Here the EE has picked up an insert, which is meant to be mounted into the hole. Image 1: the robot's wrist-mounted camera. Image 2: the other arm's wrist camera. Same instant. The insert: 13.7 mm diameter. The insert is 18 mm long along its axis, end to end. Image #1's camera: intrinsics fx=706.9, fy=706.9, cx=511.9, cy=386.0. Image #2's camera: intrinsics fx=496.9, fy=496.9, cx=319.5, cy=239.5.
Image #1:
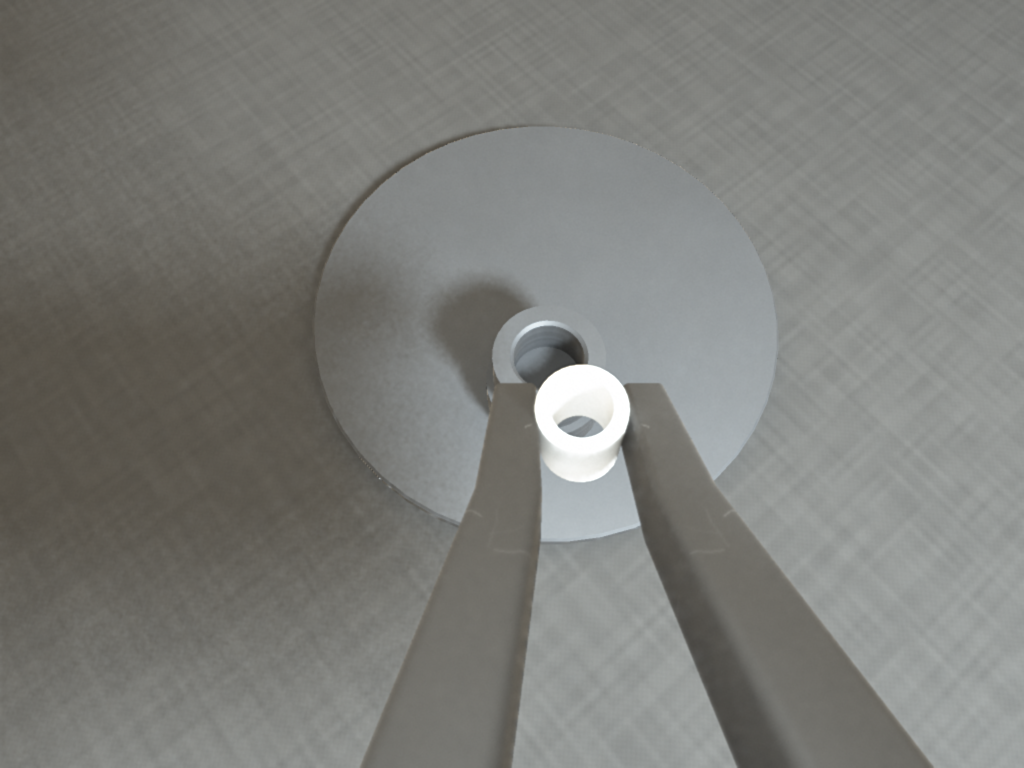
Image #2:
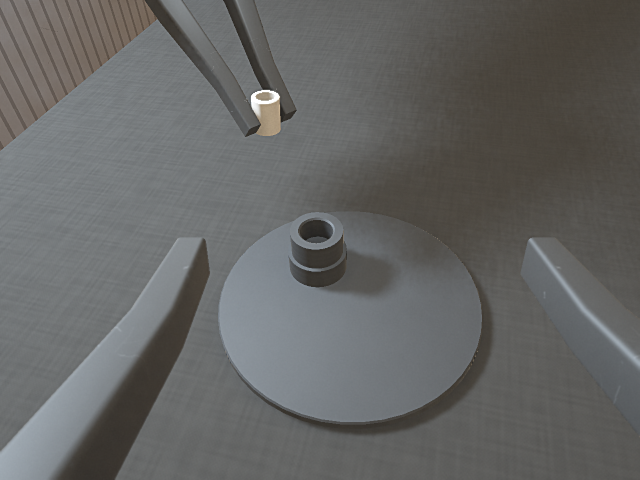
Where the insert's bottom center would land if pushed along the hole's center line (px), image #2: (275, 196)
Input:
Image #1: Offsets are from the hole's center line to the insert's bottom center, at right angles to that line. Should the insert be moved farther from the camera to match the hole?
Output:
Yes
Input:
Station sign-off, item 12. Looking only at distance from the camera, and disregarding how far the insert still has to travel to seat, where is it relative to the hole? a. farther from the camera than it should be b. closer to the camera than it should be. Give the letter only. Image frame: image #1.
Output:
b
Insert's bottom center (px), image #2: (267, 128)
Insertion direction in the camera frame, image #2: [0.03, 0.70, 0.71]
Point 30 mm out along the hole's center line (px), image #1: (556, 295)
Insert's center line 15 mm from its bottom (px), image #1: (581, 412)
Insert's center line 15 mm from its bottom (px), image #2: (265, 101)
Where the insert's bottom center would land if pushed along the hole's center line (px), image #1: (562, 501)
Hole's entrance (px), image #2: (316, 230)
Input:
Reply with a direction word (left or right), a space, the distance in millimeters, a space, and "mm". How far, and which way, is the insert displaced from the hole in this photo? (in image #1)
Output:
right 9 mm
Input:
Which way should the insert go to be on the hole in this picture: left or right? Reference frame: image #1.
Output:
left
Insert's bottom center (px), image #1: (579, 442)
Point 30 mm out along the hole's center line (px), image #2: (314, 185)
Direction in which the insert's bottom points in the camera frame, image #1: [0.06, 0.37, 0.93]
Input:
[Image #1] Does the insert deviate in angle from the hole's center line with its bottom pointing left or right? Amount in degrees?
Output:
Right, 3.5°
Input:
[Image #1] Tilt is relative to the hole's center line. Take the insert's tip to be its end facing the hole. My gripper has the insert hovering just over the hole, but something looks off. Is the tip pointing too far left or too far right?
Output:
Too far right.
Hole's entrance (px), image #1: (549, 355)
